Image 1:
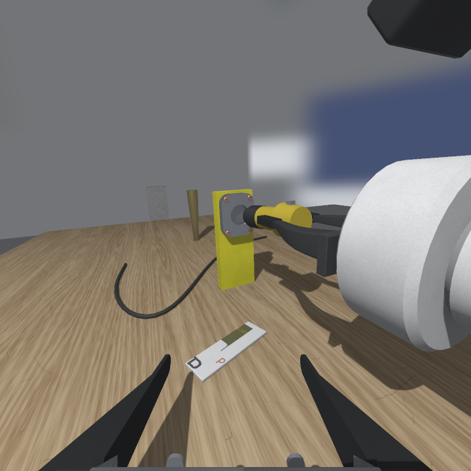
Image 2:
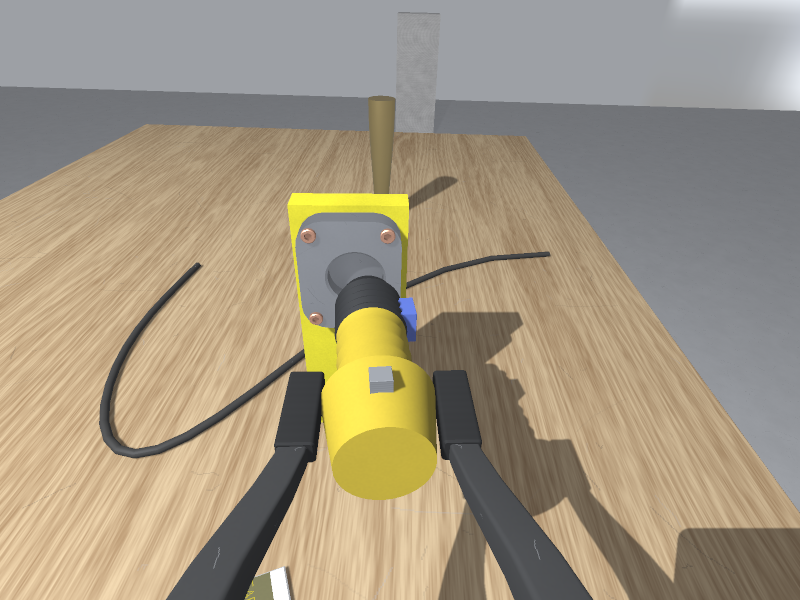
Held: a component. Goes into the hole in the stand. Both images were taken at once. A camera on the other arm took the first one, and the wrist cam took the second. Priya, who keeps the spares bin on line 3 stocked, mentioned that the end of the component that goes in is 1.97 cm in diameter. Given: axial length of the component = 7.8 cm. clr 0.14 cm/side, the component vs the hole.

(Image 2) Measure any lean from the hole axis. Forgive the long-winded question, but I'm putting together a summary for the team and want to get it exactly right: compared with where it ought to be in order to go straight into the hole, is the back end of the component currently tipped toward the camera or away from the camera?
Toward
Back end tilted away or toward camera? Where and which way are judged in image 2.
toward
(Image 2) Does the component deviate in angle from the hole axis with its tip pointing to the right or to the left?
left
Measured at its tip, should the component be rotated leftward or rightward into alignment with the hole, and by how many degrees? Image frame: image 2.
Rightward, 4°
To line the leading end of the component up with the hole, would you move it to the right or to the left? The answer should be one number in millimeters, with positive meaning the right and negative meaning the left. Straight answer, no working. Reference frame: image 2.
-5.0
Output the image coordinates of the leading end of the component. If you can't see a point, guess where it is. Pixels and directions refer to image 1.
[250, 216]
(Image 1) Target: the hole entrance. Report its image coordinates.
[240, 215]
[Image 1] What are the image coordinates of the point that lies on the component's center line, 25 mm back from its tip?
[263, 217]
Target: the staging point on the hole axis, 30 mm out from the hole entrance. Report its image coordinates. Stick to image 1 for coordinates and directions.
[253, 218]
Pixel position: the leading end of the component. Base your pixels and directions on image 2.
[367, 297]
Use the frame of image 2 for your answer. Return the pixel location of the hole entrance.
[355, 279]
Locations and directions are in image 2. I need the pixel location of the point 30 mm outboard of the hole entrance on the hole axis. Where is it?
[352, 324]
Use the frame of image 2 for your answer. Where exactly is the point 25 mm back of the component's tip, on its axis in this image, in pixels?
[371, 335]
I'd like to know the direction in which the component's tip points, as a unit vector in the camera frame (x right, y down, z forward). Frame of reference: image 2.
[-0.11, -0.50, 0.86]
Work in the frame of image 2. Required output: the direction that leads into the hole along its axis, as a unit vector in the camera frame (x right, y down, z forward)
[-0.04, -0.56, 0.83]
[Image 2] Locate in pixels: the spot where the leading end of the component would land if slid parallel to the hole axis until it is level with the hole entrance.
[368, 278]
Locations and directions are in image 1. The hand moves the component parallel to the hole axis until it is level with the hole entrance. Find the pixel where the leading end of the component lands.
[244, 214]
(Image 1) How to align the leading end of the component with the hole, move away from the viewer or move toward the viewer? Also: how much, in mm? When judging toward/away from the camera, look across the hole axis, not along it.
toward, 4.6 mm
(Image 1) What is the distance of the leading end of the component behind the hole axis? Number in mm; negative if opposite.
4.6
